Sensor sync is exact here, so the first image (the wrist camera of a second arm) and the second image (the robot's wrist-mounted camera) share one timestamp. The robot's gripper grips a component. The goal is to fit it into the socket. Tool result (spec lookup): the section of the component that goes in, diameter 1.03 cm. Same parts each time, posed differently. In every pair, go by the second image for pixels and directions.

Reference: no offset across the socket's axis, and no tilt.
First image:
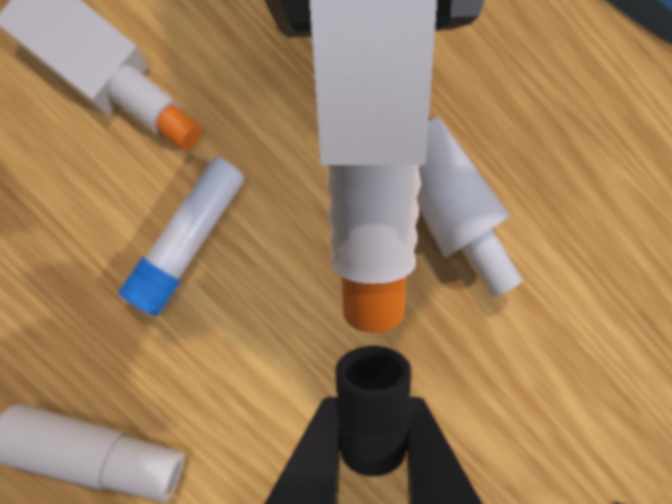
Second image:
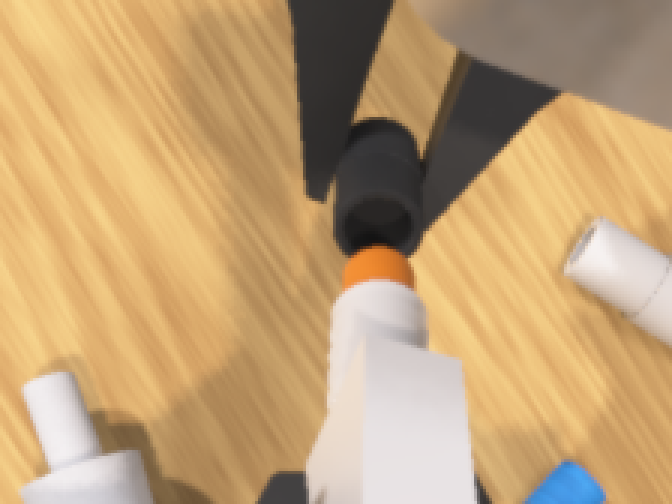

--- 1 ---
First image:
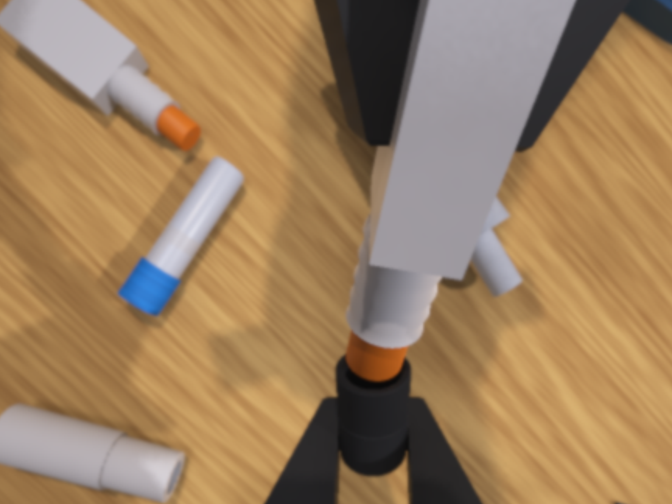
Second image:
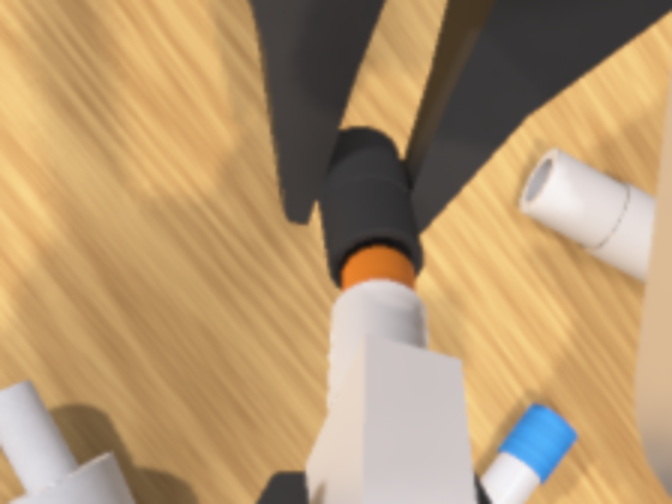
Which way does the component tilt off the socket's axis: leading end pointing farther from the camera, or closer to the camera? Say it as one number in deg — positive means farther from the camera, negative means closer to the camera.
+11
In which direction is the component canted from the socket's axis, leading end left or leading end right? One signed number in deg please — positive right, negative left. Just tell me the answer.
+6
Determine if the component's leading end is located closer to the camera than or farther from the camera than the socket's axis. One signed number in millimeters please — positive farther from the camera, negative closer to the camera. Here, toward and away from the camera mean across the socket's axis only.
0

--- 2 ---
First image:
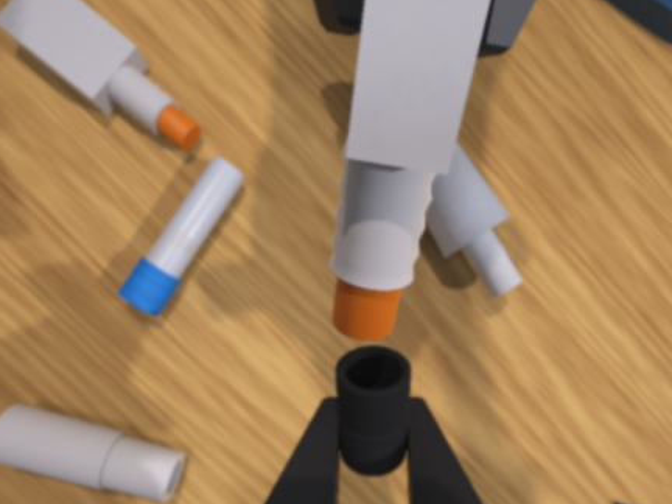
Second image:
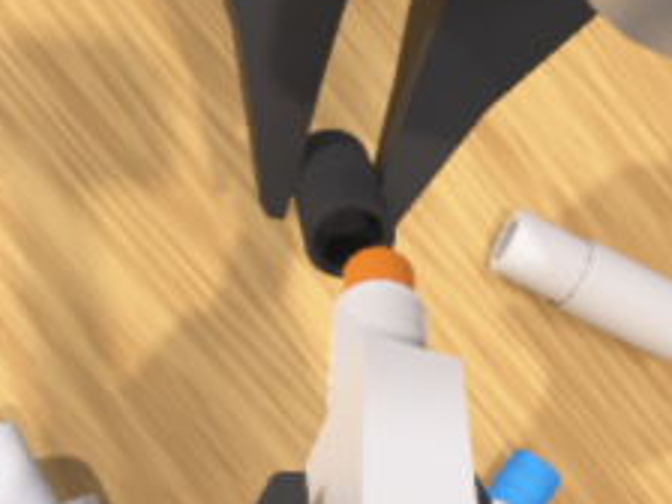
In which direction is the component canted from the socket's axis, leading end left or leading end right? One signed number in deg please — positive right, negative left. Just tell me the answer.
+10
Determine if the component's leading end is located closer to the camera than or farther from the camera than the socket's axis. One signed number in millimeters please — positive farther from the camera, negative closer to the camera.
0

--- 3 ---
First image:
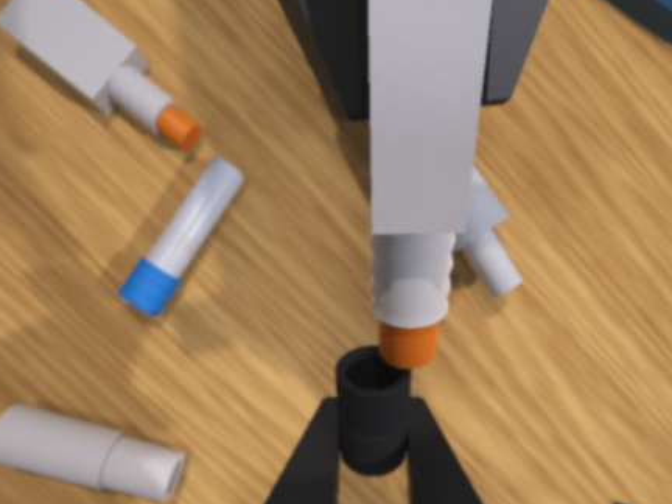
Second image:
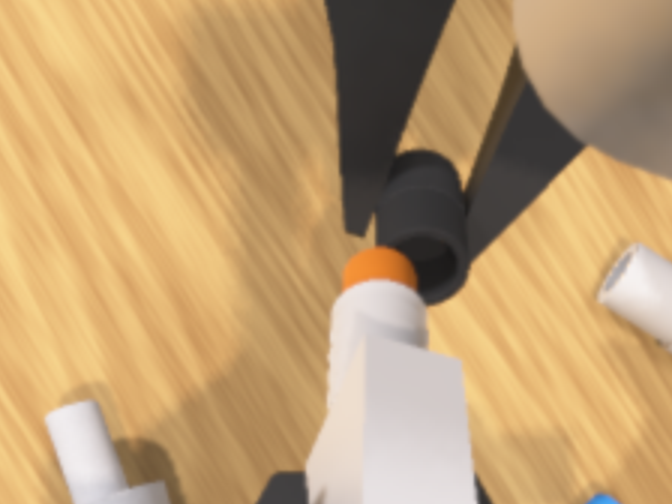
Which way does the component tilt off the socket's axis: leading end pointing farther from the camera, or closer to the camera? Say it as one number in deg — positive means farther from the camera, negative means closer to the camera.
0
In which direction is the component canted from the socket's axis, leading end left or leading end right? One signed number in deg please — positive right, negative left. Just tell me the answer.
-1
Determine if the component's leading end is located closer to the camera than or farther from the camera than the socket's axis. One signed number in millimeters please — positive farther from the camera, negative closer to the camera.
-1

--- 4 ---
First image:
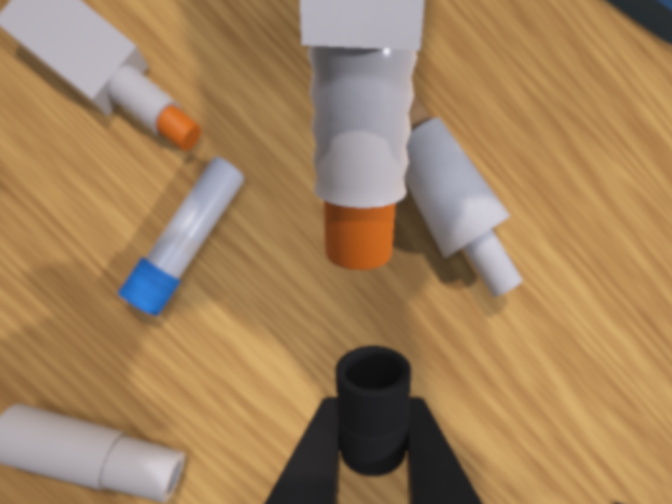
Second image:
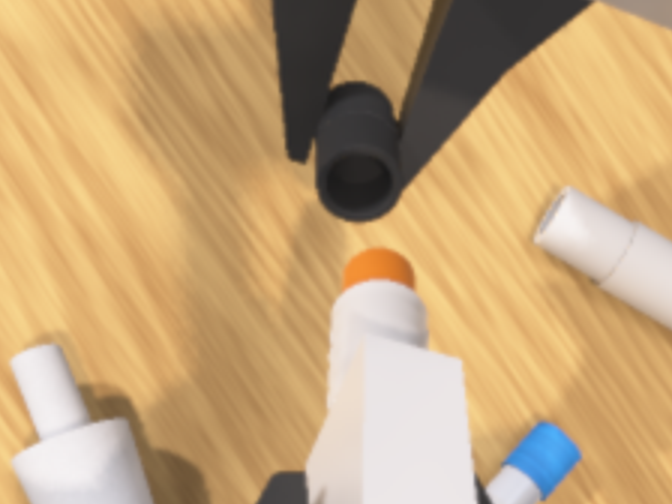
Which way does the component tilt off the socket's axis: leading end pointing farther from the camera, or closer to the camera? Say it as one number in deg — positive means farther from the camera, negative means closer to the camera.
0
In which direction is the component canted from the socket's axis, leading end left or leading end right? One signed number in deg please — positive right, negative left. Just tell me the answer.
+2
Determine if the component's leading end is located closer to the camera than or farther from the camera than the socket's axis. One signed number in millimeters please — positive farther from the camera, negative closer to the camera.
+1
